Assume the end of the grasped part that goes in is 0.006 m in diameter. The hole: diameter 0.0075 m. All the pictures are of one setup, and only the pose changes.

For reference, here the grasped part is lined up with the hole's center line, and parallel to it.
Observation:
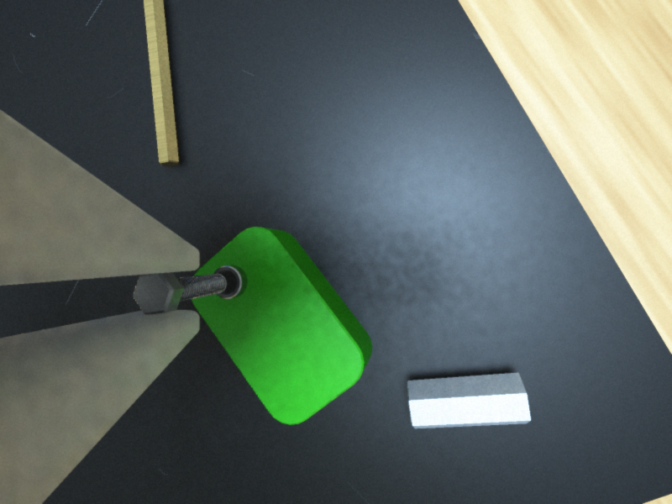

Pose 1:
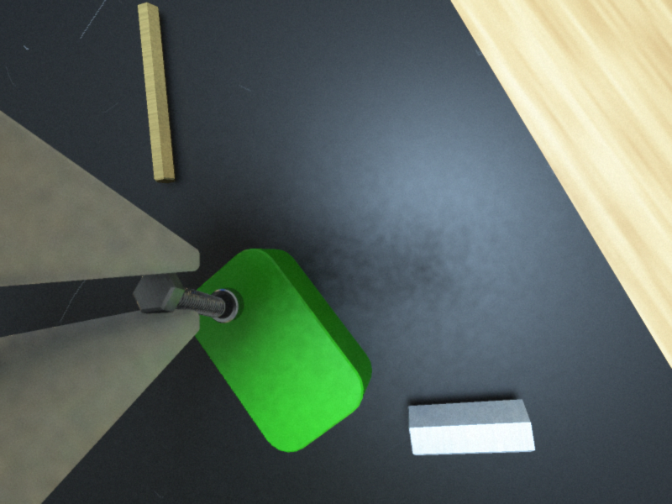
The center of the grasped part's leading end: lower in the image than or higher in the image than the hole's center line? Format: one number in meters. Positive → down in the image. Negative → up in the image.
0.0000

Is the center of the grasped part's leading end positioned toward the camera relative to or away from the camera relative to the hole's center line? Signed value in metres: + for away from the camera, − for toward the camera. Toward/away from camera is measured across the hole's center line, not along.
+0.0003

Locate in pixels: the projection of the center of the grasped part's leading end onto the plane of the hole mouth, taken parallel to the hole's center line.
[221, 306]

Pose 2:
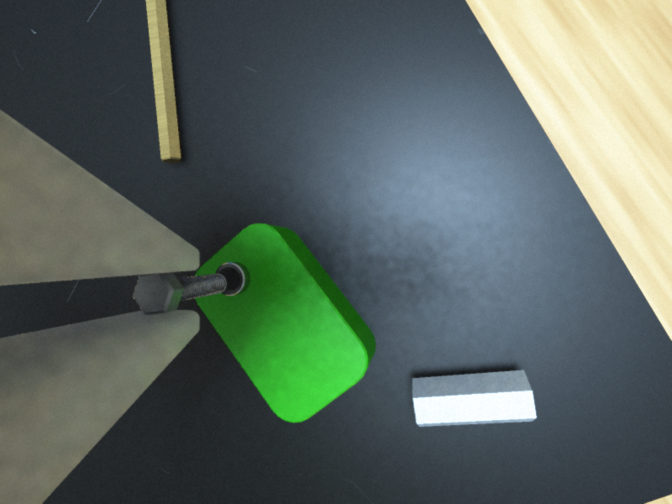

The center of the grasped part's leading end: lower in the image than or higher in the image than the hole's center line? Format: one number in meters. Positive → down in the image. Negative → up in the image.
+0.0008

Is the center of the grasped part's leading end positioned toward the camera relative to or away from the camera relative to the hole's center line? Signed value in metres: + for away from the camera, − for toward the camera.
+0.0014

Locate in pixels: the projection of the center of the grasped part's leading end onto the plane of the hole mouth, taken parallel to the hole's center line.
[224, 282]

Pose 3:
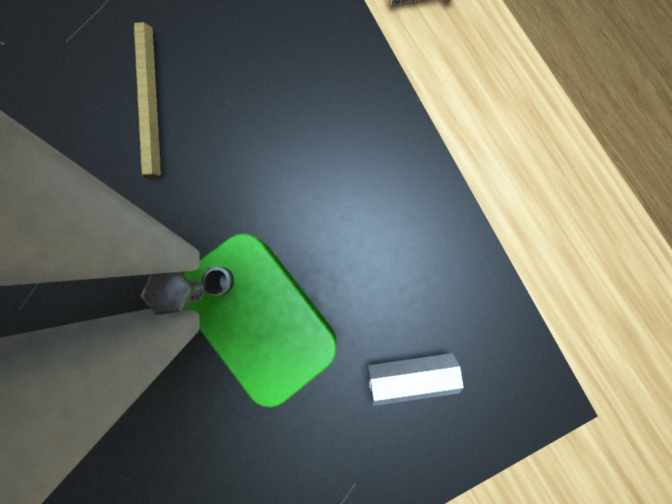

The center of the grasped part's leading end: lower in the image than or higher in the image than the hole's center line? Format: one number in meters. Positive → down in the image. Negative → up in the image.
+0.0035

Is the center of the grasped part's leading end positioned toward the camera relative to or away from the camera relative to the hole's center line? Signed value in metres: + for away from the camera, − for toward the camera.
+0.0001

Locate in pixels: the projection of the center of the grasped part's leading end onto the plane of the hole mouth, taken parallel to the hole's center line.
[215, 290]

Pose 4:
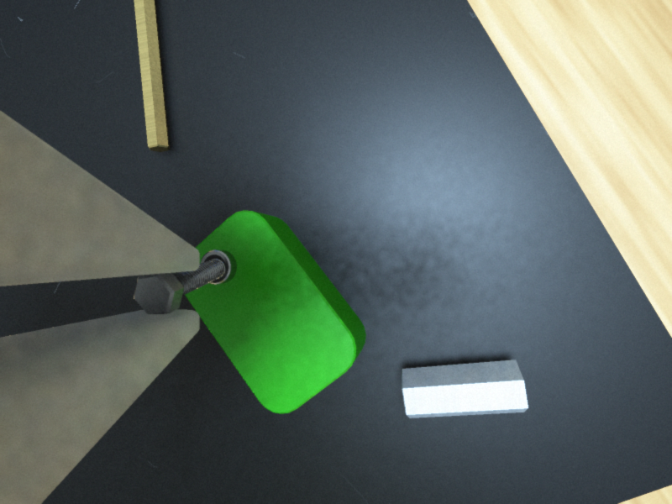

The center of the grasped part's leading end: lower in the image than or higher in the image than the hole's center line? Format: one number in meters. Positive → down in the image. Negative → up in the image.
+0.0004

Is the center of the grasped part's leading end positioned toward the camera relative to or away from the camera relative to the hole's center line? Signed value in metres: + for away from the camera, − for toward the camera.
-0.0014

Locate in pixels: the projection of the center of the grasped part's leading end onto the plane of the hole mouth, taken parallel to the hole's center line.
[218, 268]

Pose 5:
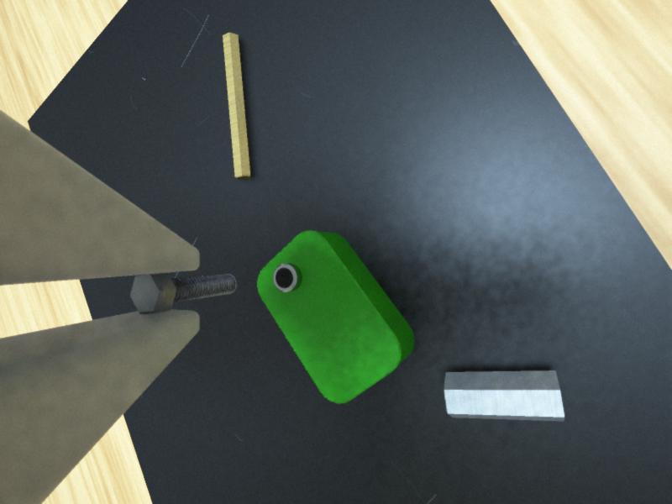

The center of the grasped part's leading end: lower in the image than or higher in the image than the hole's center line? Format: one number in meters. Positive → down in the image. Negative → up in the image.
0.0000

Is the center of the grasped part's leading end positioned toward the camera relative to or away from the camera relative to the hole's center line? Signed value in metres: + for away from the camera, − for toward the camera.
0.0000

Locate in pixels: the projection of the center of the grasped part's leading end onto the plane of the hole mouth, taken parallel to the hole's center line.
[284, 278]

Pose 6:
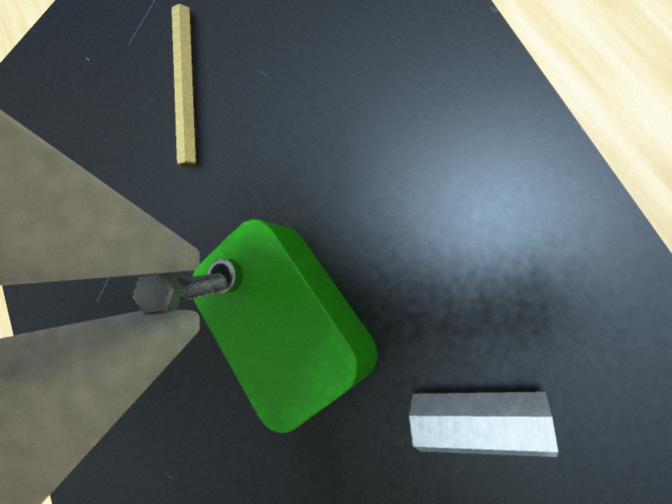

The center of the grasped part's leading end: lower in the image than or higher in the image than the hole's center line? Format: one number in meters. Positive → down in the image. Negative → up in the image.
+0.0023

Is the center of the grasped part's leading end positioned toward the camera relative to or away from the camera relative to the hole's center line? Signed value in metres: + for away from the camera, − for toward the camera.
-0.0001

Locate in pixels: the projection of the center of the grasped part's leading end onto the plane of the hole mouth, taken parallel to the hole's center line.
[220, 283]
